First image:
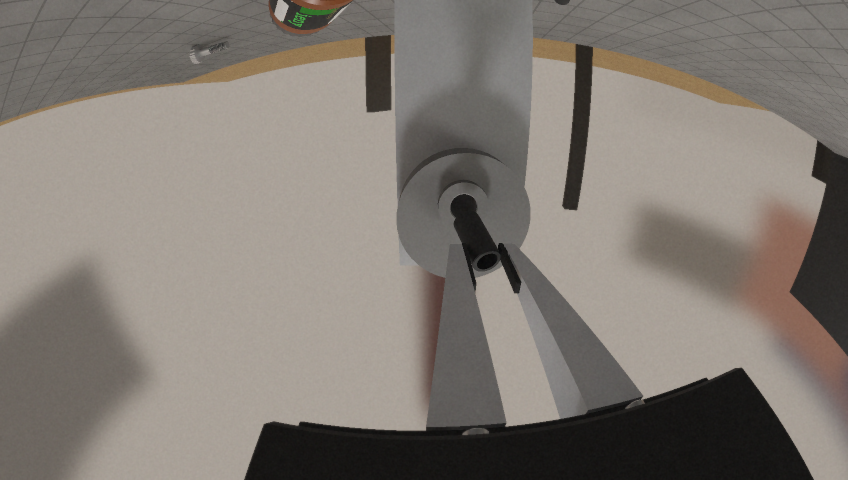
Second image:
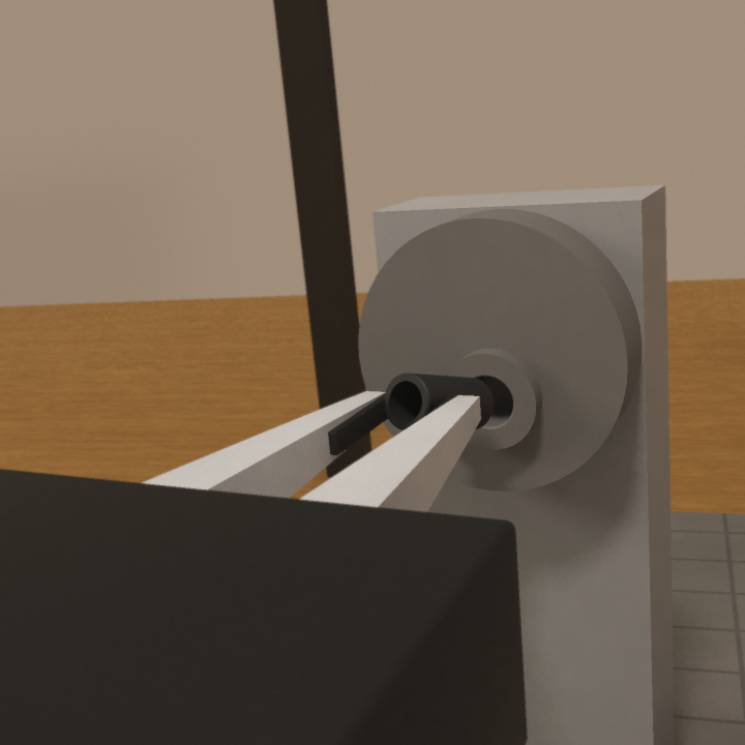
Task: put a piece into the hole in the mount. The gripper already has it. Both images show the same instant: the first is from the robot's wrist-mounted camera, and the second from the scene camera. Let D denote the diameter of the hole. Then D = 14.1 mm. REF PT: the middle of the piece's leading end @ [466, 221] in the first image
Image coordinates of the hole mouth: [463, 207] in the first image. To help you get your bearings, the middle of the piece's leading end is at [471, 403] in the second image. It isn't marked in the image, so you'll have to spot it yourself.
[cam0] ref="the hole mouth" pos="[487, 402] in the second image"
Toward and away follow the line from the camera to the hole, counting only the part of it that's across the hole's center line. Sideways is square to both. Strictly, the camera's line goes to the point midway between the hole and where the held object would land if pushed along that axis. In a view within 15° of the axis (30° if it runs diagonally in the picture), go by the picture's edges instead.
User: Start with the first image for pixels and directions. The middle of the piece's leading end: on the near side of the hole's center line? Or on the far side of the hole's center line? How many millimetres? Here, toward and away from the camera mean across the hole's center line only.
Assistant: 3.1 mm to the far side

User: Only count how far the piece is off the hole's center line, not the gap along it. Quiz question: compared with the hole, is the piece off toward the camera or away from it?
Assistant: Away from it

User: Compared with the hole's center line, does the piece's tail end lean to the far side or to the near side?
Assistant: far side

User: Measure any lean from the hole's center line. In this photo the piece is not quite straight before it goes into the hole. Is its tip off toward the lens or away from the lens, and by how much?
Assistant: Toward the lens, 22°

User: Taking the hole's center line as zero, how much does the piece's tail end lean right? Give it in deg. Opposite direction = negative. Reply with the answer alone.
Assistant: 6

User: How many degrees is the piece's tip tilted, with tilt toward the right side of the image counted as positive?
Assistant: -6°

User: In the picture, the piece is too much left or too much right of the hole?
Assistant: Too much left
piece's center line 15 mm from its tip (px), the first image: [477, 242]
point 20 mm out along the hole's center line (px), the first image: [469, 221]
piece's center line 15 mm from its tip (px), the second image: [436, 402]
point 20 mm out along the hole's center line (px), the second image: [460, 426]
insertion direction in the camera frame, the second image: [0.43, -0.28, 0.86]
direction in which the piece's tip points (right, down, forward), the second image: [0.64, 0.04, 0.77]
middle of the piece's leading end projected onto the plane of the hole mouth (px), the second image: [486, 390]
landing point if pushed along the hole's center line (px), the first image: [463, 213]

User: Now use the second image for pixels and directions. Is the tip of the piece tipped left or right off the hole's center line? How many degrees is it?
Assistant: 15° right

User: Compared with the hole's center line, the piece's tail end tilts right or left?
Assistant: left
